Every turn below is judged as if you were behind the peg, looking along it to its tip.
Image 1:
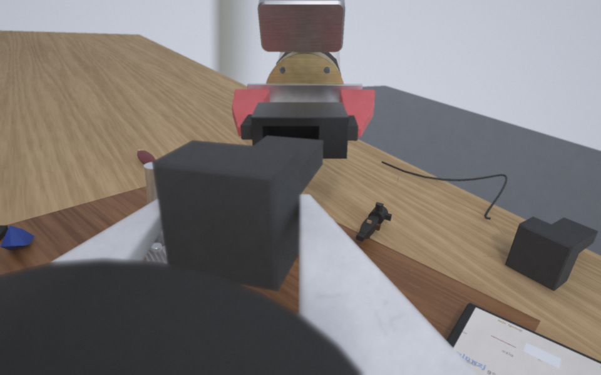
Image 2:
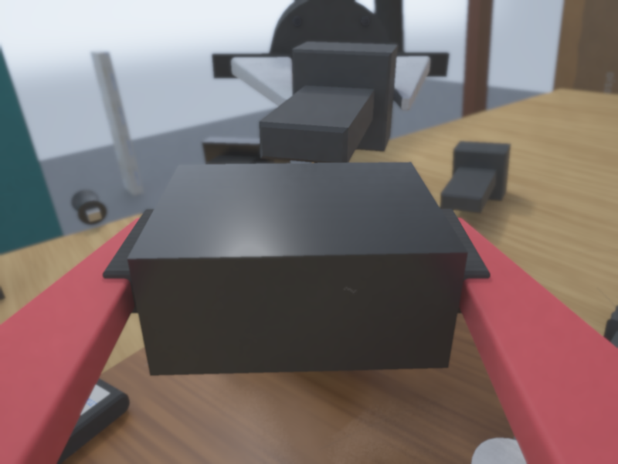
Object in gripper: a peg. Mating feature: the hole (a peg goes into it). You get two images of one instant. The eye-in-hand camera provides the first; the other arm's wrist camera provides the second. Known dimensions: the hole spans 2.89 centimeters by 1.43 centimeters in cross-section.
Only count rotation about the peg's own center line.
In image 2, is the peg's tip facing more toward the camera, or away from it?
Toward
